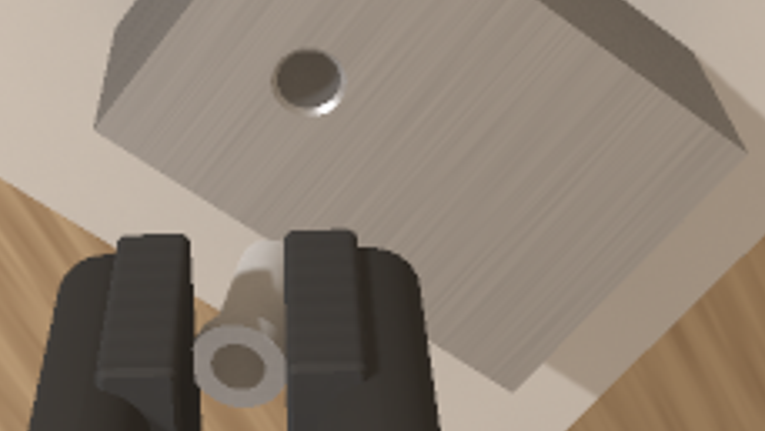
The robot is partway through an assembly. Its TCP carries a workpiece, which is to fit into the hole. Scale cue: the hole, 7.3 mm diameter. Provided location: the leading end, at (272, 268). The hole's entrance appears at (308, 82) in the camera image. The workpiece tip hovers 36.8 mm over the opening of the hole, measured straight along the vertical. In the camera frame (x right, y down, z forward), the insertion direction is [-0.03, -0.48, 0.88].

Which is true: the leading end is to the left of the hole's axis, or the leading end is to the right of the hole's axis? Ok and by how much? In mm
4.1 mm left
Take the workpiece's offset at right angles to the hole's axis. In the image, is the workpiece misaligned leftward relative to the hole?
Yes
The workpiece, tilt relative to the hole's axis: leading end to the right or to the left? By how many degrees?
10 degrees right
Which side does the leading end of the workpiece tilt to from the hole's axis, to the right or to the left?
right
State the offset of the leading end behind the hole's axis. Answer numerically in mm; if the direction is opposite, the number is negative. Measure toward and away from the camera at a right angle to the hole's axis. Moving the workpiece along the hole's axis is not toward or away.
1.6
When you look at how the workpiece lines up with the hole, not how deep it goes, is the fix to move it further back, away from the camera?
No
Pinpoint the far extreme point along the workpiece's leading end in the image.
(273, 296)
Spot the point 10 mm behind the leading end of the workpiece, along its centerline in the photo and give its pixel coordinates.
(252, 327)
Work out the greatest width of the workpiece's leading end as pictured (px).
67
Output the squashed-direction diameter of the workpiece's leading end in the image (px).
56
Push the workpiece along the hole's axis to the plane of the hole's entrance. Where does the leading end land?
(273, 96)
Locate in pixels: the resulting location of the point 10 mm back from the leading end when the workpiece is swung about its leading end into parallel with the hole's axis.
(272, 328)
